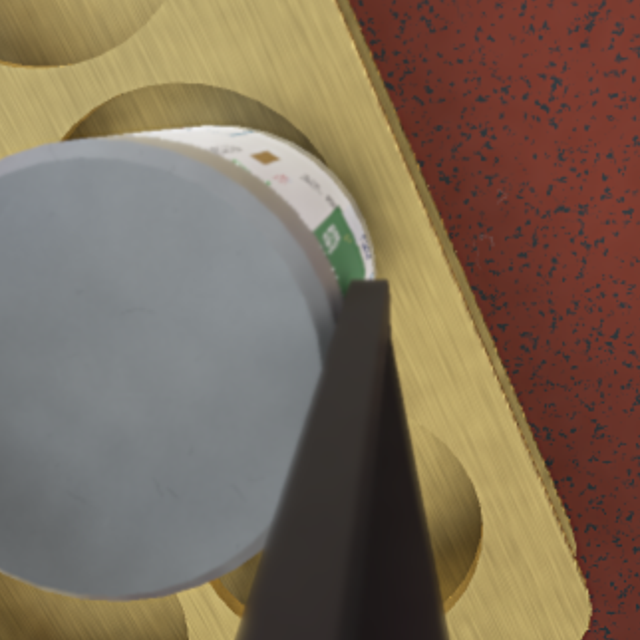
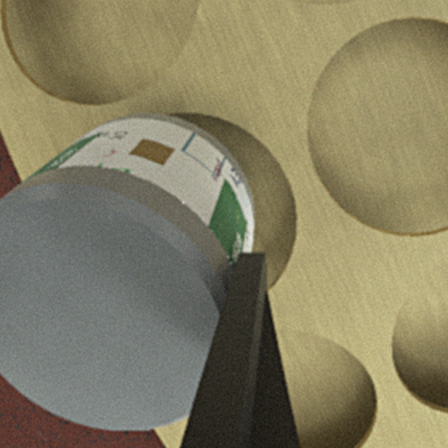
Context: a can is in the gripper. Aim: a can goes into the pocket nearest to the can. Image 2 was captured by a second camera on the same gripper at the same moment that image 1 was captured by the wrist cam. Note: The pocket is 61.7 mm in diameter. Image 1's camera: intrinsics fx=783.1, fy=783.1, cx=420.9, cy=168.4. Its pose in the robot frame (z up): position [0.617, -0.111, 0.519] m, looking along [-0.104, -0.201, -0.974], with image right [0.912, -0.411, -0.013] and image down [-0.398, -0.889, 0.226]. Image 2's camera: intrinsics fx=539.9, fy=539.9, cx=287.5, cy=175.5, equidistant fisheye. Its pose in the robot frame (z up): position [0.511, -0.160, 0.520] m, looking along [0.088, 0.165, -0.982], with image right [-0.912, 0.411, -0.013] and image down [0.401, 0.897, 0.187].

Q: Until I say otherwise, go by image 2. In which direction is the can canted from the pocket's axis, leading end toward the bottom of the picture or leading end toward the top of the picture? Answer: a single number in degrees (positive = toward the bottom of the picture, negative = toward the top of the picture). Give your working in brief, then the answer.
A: Leading end at [154, 211]
50 mm back along its center line: [95, 310]
If it were straight, that would be at [89, 277]
The difference has a component of 34.8 px toward the bottom of the picture
At about 4.85 px/mm, that's 34.8 / 4.85 = 7.2 mm
Its rear end leans asin(7.2 / 50) = 8° that way, so its leading end points toward the top of the picture
=> -8
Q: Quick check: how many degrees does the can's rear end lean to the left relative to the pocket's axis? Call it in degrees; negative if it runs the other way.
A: 0
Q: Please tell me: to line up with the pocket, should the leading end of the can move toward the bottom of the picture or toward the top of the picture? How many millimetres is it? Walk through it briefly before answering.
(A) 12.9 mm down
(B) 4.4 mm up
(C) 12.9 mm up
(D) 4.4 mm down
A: Leading end at [154, 211], pocket at [188, 221]
Gap along the axis ≈ 5.8 mm
Pushed straight in, it lands at [159, 206]
Its miss has a component of 15.1 px toward the top of the picture
Scale that way ≈ 3.41 px/mm
Offset = 15.1 / 3.41 = 4.4 mm
=> D
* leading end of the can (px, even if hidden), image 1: [228, 274]
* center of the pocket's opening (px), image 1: [191, 241]
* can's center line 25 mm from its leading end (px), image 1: [185, 309]
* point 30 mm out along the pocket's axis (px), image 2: [163, 256]
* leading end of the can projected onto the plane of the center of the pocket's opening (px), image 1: [235, 263]
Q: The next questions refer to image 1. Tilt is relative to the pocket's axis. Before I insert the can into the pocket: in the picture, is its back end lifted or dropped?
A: Lifted
